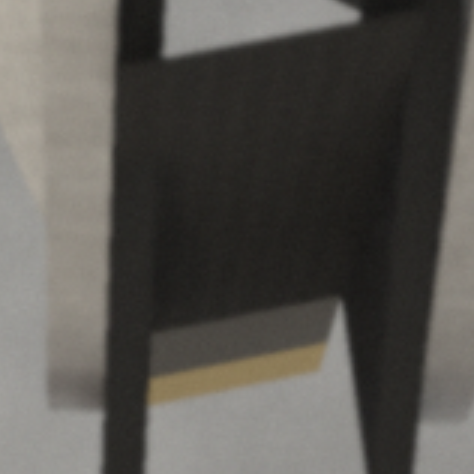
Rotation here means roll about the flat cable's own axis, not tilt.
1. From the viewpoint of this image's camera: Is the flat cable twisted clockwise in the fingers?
no
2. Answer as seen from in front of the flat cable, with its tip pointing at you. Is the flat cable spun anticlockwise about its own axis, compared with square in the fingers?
no
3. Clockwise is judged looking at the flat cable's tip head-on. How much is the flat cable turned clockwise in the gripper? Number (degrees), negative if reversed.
14
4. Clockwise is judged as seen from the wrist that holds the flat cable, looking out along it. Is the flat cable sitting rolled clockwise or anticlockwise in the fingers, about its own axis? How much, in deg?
14 degrees anticlockwise
